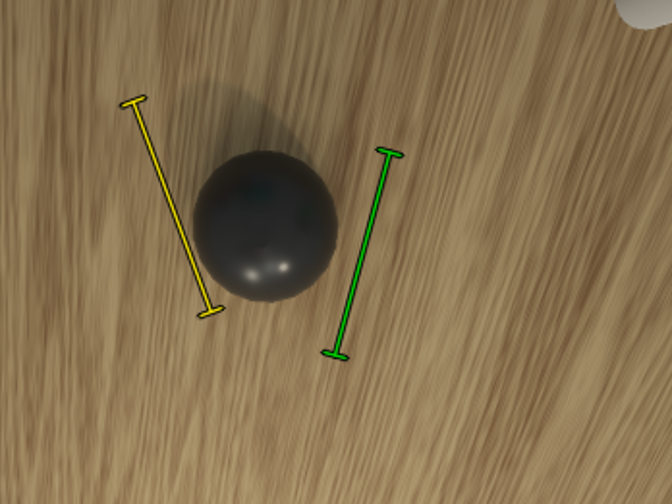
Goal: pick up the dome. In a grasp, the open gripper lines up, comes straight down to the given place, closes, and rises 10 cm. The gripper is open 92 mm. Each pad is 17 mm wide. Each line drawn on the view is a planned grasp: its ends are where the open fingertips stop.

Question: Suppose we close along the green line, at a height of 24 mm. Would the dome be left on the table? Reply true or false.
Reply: true
